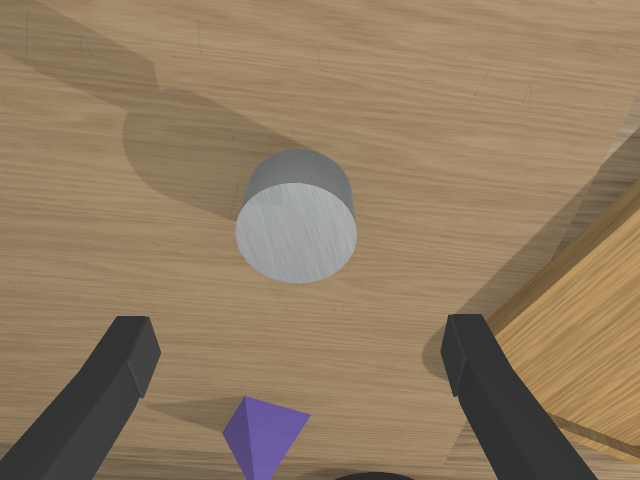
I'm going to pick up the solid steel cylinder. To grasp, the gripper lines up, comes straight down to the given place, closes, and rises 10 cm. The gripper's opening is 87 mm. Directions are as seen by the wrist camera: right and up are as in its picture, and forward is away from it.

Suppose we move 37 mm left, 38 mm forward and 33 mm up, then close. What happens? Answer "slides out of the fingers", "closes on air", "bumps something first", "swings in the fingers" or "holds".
bumps something first

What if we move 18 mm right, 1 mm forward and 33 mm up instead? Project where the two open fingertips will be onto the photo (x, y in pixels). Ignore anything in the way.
[215, 224] and [500, 222]

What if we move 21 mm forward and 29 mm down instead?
[178, 405] and [426, 404]

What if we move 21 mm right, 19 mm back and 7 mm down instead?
[209, 378] and [547, 376]

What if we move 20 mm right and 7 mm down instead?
[221, 358] and [509, 356]
